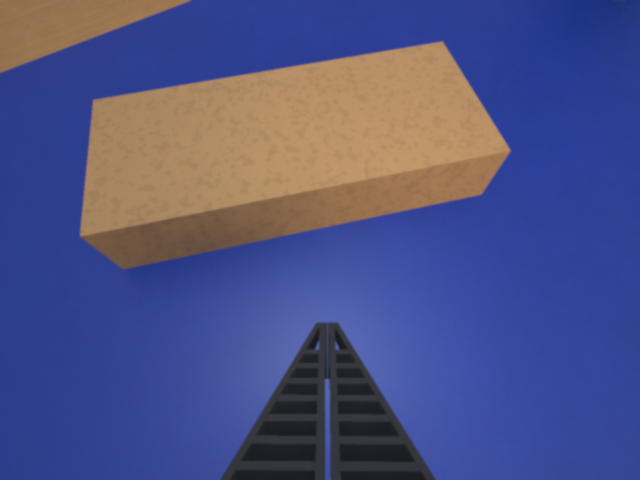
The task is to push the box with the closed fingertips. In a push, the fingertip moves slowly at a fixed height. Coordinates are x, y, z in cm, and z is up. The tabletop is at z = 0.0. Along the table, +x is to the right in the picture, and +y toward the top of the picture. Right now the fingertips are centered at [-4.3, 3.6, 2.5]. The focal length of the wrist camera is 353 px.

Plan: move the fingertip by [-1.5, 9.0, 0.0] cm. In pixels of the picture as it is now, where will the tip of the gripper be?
[294, 143]

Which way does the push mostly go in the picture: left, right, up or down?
up

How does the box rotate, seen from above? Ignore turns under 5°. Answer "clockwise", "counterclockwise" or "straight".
straight
